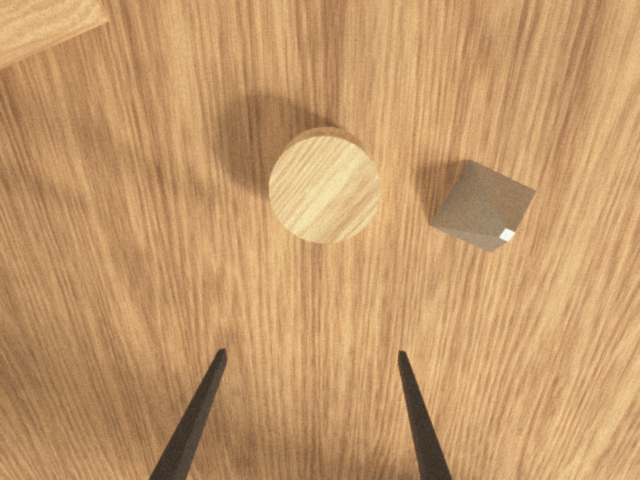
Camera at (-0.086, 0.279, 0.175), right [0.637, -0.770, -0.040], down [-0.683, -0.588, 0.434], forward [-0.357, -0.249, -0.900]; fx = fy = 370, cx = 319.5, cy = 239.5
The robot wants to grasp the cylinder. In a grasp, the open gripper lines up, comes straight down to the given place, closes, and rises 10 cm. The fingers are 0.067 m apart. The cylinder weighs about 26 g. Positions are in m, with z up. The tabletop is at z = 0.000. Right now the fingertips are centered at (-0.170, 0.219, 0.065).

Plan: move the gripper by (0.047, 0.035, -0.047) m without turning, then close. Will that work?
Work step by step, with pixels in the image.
Open fingertips: (247, 176) and (401, 174)
Their height above the table: 0.017 m
Way in: clear.
The fingers overlap it by 0.007 m from their tips.
Width at the pads: 0.046 m
Once gripped, the pads press on it about 5° from head-on.
Weight: about 26 g
Center of mass: (325, 184), 0.006 m horizontally from the middle of where it's gripped
The pads can hold that.
Answer: Yes.
